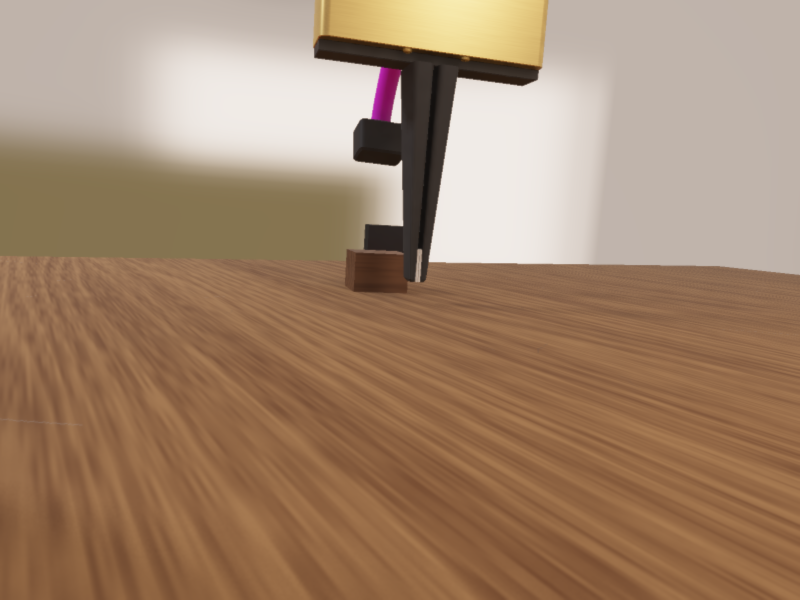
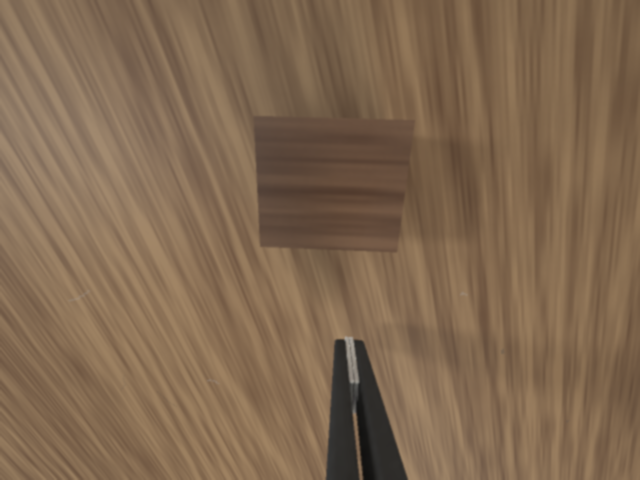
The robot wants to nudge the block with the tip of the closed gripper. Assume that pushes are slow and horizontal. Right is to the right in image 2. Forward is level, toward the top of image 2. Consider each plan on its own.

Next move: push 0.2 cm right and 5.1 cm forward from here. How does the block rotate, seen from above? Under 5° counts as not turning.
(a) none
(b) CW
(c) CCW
c

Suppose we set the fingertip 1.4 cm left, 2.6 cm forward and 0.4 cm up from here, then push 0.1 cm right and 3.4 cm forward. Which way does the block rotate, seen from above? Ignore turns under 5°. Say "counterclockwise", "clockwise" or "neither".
clockwise

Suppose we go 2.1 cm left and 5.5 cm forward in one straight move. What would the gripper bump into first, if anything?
The block

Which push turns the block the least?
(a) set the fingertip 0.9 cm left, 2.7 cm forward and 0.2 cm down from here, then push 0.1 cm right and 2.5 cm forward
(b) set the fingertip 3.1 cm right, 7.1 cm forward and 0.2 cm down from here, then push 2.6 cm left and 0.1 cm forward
(a)

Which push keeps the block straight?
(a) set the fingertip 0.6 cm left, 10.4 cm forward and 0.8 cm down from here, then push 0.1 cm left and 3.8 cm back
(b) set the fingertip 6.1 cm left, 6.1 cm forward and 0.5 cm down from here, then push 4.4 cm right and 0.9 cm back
(a)

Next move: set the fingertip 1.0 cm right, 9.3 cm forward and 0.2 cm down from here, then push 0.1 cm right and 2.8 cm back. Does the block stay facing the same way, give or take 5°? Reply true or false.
false

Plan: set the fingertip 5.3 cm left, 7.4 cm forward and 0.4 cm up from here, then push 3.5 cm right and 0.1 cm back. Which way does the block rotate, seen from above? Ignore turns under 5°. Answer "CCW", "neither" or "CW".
CW

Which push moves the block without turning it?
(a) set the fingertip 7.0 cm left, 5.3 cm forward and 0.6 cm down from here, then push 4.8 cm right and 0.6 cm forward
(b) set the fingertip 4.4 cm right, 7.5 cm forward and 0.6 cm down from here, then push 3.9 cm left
(a)

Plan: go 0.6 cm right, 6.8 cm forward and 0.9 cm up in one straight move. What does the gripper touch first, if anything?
The block
